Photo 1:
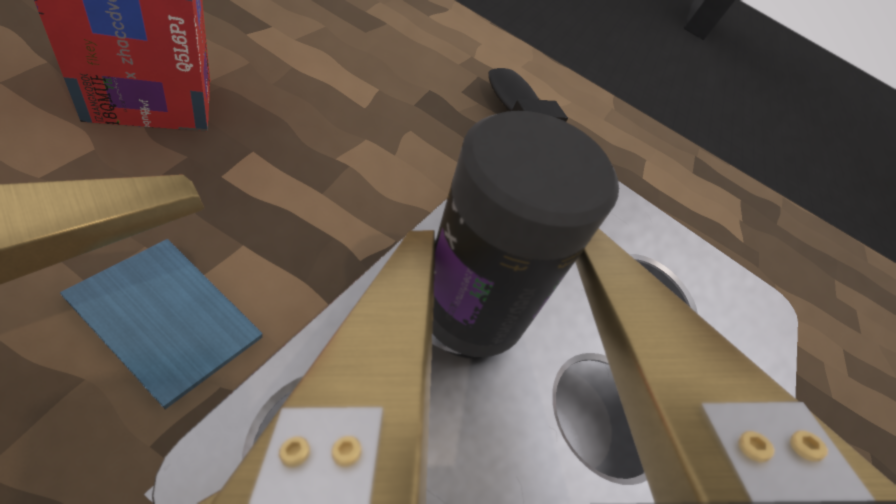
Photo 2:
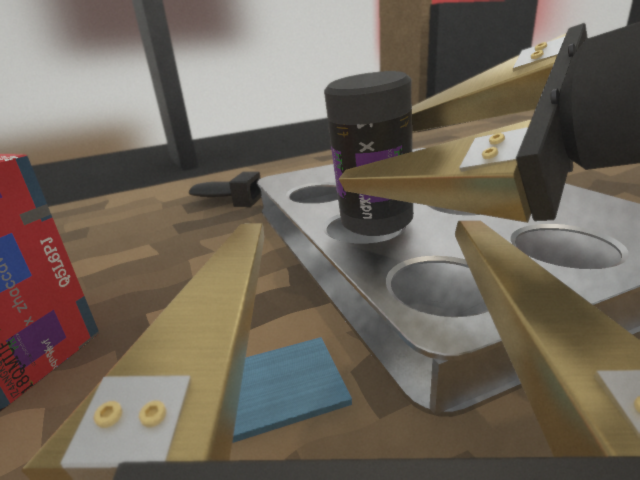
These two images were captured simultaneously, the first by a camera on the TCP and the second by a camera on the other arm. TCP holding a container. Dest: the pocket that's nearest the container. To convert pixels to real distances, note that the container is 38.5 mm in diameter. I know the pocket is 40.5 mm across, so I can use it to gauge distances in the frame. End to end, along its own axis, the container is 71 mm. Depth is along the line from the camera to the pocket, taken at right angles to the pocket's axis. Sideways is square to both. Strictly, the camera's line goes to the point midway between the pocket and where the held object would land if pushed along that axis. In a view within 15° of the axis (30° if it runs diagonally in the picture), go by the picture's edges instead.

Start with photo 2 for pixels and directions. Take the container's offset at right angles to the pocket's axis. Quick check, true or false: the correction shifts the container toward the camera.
True

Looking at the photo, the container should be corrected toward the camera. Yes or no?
Yes

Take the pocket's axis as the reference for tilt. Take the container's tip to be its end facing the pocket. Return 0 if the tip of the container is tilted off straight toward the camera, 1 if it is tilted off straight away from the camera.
1

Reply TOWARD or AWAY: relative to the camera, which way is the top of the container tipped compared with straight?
TOWARD

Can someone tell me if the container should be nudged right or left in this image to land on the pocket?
It should be nudged left.

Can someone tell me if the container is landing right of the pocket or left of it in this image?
It's landing right of it.

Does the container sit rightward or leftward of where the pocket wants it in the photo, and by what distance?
Rightward, 7.0 mm

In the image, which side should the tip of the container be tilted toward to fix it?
Left
